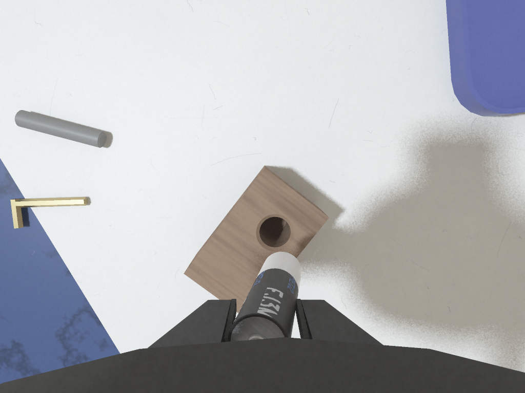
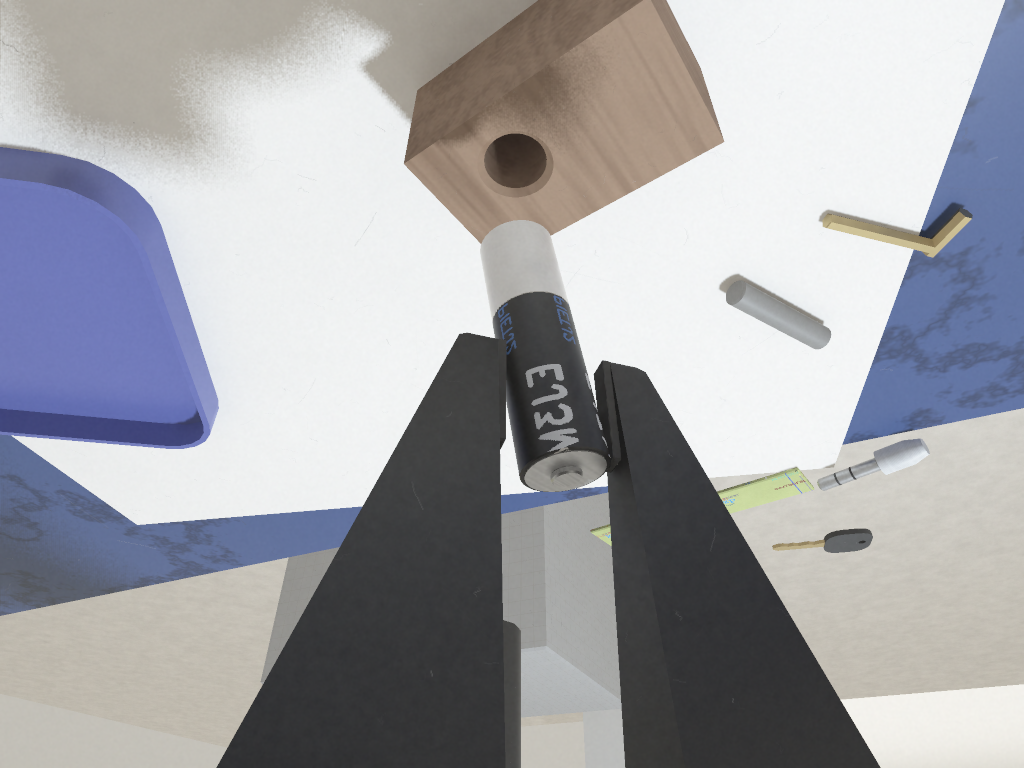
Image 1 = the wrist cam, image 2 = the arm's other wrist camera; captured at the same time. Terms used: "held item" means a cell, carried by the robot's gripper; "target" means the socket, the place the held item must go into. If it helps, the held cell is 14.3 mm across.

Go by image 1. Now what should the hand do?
Swing the cell's rear end 10° right, pivoting on its leading end. Move the cell 1.4 mm left and 5.7 mm up in the image. Then guide it straight in.
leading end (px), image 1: [282, 270]
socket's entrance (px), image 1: [275, 232]
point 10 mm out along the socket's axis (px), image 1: [275, 238]
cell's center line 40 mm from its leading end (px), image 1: [264, 322]
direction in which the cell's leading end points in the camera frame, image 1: [0.17, -0.13, 0.98]
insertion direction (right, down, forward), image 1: [0.00, -0.13, 0.99]
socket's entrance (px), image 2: [515, 165]
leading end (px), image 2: [515, 247]
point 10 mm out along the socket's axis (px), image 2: [515, 191]
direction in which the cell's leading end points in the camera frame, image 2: [-0.15, -0.81, 0.57]
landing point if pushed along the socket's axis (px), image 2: [516, 143]
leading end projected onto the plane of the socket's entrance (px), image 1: [277, 244]
